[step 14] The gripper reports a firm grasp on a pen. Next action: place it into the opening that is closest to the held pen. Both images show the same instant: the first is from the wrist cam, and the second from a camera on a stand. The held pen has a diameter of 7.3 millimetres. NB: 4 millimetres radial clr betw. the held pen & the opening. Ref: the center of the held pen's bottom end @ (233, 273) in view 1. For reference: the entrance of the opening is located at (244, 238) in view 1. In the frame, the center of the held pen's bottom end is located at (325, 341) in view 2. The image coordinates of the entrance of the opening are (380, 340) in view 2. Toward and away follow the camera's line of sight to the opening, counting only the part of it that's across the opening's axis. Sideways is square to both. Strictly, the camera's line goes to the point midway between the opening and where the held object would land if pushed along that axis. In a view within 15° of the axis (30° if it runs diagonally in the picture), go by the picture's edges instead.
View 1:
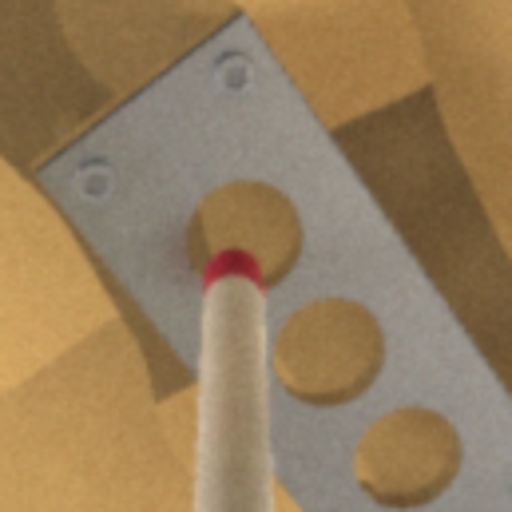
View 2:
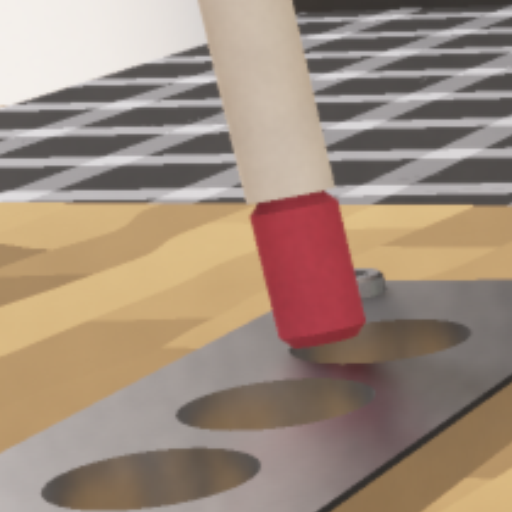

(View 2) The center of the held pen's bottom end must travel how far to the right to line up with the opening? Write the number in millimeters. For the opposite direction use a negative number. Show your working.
Leading end at (325, 341), opening at (380, 340)
Gap along the axis ≈ 0.6 mm
Pushed straight in, it lands at (326, 348)
Its miss has a component of 55.0 px to the left
Scale that way ≈ 12.05 px/mm
Offset = 55.0 / 12.05 = 4.6 mm
Answer: 4.6
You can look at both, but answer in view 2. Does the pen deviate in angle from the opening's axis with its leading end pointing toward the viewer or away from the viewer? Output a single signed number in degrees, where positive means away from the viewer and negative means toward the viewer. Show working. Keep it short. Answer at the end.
If it were straight, the pen would be seen about 77° from end-on
It's seen about 86° from end-on
Its rear end leans 86 - 77 = 9° away from the viewer, so its leading end points toward the viewer
Answer: -9
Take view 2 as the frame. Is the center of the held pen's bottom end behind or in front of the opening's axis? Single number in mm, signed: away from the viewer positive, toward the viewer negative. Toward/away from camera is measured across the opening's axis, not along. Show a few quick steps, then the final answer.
View 2: leading end at (325, 341), opening at (380, 340)
View 1: leading end at (233, 273), opening at (244, 238)
Let g be the gap along the axis, d the offset away from view 2's camera, and s the offset to the right in view 2
s ≈ -4.6 mm
In view 2 it looks 0.4 mm out along the axis: 0.98 g + 0.22 d = 0.4
In view 1 it looks 3.0 mm out along the axis: 0.33 g - 0.81 d - 0.49 s = 3.0
Solving: g = 0.6 mm, d = -0.7 mm
Answer: -0.7
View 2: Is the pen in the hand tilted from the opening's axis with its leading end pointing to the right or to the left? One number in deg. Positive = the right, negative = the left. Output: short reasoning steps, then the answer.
Leading end at (325, 341)
20 mm back along its center line: (267, 97)
If it were straight, that would be at (289, 96)
The difference has a component of 21.9 px to the left
At about 12.54 px/mm, that's 21.9 / 12.54 = 1.7 mm
Its rear end leans asin(1.7 / 20) = 5° that way, so its leading end points to the right
Answer: 5
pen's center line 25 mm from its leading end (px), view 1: (233, 341)
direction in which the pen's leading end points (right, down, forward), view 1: [0.00, -0.44, 0.90]
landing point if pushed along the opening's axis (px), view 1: (233, 272)
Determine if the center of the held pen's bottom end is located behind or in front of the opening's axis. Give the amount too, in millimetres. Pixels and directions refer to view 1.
behind, 3.0 mm
